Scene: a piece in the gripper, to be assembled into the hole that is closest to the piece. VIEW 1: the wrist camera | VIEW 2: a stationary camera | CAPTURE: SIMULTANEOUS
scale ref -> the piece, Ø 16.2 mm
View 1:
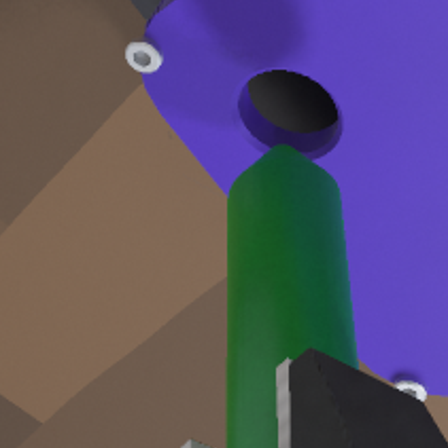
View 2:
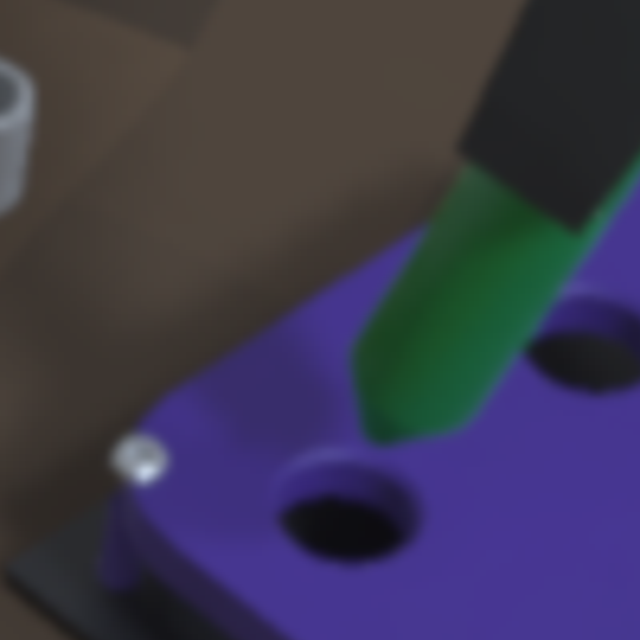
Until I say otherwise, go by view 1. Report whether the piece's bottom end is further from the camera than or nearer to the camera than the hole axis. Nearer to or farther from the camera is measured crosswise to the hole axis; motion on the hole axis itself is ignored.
nearer

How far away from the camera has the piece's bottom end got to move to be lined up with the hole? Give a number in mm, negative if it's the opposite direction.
1.6

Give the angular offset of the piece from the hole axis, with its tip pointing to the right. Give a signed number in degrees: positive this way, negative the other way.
-16

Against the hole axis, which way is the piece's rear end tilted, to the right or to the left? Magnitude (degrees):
right, 16 degrees

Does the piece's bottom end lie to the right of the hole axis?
yes

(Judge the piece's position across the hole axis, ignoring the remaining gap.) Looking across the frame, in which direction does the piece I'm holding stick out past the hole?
To the right.
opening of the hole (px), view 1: (286, 116)
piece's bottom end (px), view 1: (282, 154)
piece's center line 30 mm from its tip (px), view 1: (289, 310)
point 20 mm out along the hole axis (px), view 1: (252, 197)
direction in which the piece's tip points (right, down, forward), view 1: [-0.02, -0.61, 0.79]
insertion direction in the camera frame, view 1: [0.26, -0.55, 0.79]
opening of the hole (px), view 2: (345, 506)
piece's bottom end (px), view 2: (376, 434)
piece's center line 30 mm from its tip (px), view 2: (495, 256)
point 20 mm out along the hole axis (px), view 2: (372, 384)
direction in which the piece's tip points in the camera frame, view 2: [-0.30, 0.51, 0.81]
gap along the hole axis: 10.7 mm
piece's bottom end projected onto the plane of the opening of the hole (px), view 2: (362, 499)
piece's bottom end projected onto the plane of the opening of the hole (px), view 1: (299, 113)
